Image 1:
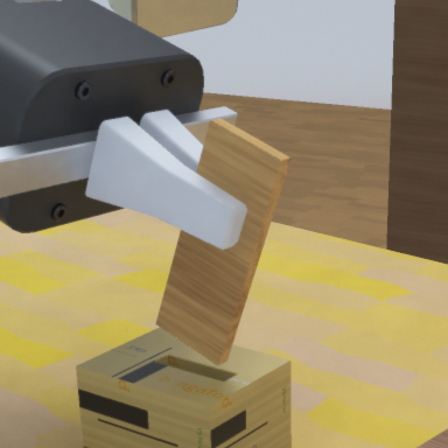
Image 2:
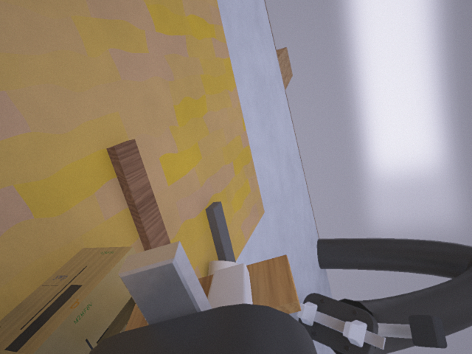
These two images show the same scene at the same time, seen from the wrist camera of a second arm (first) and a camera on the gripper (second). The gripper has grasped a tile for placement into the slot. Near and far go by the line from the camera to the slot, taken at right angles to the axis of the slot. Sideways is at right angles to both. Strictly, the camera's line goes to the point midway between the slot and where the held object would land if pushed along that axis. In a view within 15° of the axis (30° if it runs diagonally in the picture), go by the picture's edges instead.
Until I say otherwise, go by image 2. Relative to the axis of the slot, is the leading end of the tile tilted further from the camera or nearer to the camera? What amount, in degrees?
Nearer, 9 degrees

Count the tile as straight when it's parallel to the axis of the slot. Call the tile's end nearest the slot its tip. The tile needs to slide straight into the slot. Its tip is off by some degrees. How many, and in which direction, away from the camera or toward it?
9 degrees, toward the camera.

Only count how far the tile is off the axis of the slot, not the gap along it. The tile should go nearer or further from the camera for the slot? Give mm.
Further, 2.1 mm.

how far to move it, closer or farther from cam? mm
farther, 2.1 mm

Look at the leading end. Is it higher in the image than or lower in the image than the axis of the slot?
Lower

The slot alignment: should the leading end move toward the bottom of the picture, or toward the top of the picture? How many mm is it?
Up, 0.9 mm

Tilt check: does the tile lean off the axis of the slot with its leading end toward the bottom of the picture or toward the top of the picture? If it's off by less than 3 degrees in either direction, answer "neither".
Down

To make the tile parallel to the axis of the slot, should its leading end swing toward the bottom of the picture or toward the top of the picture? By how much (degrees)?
Up, 17 degrees
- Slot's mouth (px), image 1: (194, 367)
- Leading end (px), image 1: (191, 343)
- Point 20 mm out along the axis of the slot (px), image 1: (191, 300)
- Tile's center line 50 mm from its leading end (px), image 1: (237, 181)
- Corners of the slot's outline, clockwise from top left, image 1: (153, 361), (167, 354), (237, 373), (223, 381)
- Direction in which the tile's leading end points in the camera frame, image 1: [-0.27, 0.79, 0.55]
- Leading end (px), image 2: (131, 322)
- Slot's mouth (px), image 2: (122, 318)
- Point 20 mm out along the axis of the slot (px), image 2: (165, 322)
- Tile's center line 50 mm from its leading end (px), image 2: (260, 288)
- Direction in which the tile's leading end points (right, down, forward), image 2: [-0.95, 0.30, 0.12]
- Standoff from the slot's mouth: 6.6 mm
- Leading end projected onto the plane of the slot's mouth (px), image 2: (118, 320)
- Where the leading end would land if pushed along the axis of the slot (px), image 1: (192, 364)
